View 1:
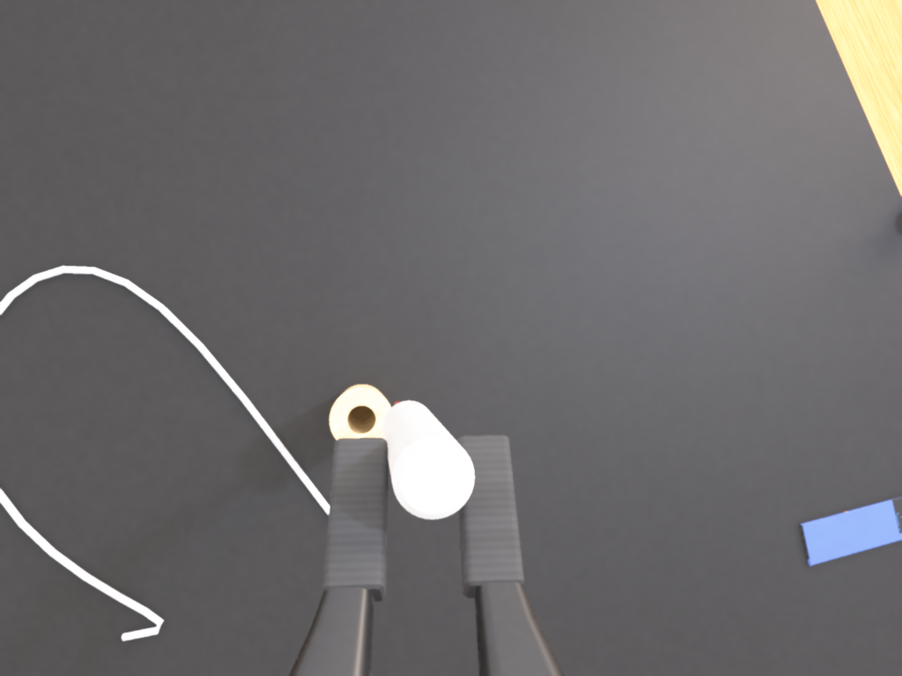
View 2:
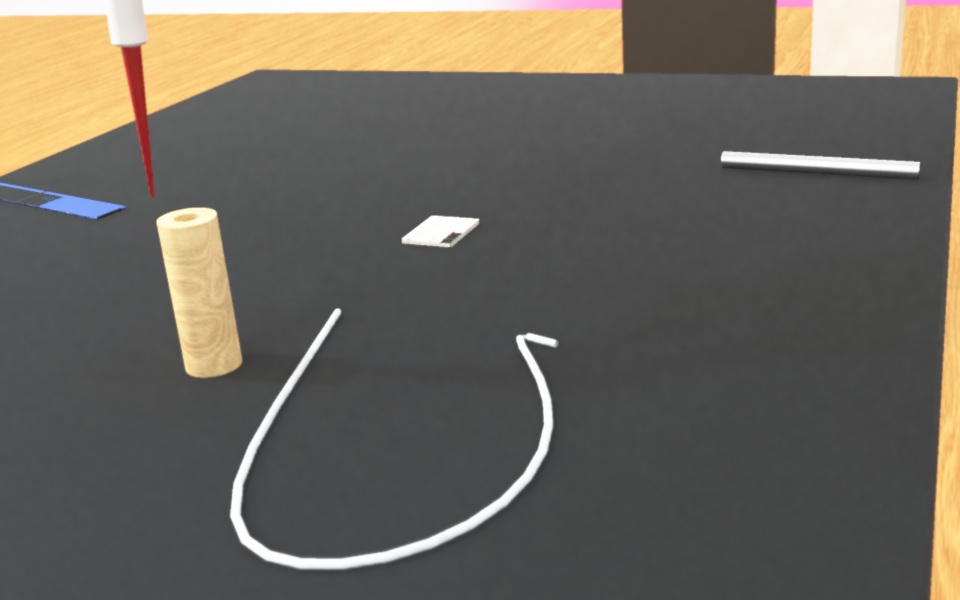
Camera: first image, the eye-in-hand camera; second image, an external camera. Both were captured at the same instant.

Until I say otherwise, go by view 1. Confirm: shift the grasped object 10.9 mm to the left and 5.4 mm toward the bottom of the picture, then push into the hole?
No. Swing the grasped object's back end 3 degrees toward the top of the picture, pivoting on its leading end. Then make that move, and push it straight in.
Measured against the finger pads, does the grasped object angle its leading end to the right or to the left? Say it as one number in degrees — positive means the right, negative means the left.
-5
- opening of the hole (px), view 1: [361, 419]
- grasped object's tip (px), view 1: [397, 403]
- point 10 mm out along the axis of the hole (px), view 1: [361, 422]
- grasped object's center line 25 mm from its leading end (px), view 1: [401, 412]
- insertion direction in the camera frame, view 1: [-0.14, 0.05, 0.99]
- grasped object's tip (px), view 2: [152, 197]
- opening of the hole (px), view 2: [186, 217]
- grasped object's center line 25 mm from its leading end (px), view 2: [142, 124]
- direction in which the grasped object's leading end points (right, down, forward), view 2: [0.03, 0.93, 0.37]
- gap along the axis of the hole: 6.8 mm
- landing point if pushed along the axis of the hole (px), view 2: [156, 215]
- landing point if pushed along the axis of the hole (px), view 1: [396, 402]
